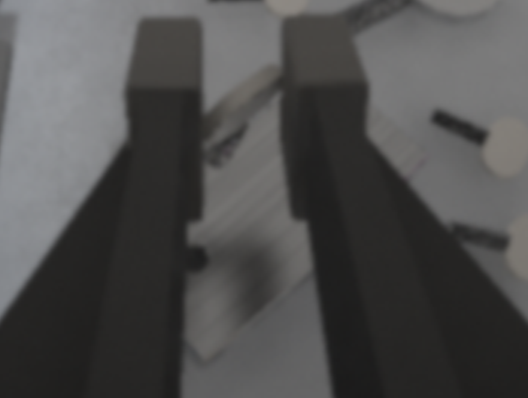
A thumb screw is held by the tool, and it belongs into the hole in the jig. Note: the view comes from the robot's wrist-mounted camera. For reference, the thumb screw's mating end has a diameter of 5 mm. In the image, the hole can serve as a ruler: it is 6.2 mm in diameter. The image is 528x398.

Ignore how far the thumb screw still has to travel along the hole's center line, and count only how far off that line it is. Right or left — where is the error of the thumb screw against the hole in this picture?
Right

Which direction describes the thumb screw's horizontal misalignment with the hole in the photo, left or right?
Right

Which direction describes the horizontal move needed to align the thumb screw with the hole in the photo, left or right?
Left

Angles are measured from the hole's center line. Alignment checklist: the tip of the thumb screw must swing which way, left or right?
right

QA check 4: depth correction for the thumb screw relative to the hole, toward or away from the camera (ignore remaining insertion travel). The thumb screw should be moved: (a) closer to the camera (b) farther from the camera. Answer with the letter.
a
